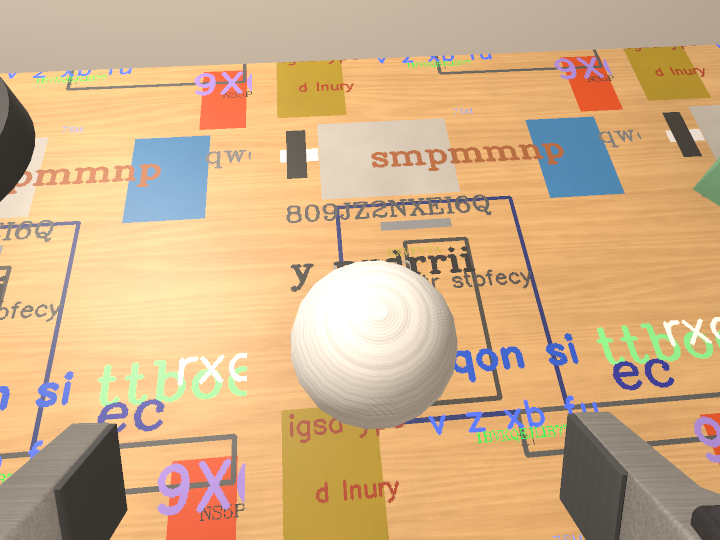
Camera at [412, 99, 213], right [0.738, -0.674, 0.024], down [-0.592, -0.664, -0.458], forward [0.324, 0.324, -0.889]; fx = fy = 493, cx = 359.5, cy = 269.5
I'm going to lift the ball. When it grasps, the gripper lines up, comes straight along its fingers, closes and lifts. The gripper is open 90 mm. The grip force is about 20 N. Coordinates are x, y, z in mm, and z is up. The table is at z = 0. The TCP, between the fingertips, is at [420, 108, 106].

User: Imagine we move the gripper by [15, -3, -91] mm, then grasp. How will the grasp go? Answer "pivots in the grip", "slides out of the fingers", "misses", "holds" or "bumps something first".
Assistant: misses
